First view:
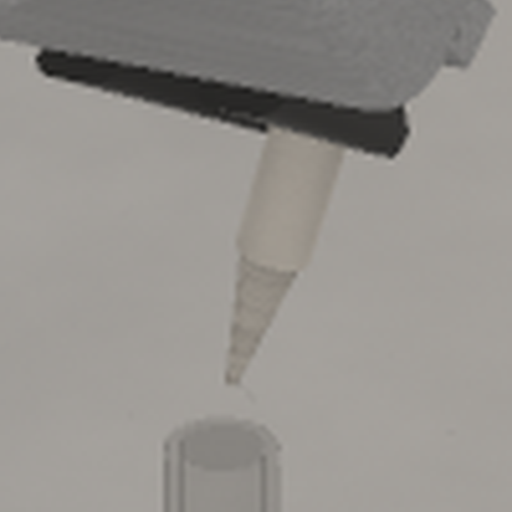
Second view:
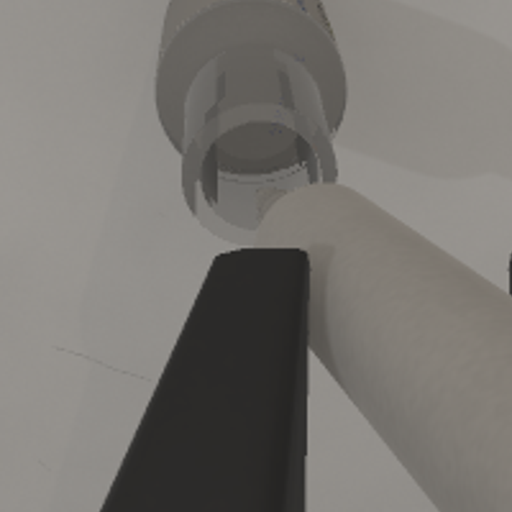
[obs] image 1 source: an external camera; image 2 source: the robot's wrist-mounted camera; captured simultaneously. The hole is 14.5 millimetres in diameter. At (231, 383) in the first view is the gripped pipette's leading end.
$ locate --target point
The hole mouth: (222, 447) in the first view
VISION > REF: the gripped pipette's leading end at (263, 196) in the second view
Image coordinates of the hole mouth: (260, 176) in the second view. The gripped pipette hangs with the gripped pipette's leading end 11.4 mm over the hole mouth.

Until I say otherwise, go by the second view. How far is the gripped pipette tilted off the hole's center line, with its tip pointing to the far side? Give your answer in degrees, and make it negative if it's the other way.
10

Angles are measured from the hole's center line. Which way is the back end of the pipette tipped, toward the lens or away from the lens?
Toward the lens

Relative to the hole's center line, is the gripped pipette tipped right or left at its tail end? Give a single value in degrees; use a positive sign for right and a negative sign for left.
11

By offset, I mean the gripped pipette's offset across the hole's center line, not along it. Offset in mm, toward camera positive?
2.2 mm

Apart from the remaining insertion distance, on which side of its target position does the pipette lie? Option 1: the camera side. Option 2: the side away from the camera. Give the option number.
1

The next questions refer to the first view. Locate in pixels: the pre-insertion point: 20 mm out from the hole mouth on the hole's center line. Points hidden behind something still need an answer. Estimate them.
(222, 342)

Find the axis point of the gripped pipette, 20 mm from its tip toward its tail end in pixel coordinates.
(264, 278)

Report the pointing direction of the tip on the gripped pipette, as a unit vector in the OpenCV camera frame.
[-0.27, 0.83, 0.48]

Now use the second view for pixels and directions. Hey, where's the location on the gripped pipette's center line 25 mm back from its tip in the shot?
(320, 249)

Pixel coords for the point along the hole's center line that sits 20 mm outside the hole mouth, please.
(266, 247)

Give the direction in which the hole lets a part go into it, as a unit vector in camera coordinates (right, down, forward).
[-0.15, -0.32, 0.93]

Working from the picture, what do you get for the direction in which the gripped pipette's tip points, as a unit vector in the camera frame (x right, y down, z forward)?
[-0.33, -0.12, 0.94]

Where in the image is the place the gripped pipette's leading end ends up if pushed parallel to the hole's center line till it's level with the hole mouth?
(259, 159)

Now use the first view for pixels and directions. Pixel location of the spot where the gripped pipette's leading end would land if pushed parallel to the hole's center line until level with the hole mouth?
(231, 442)
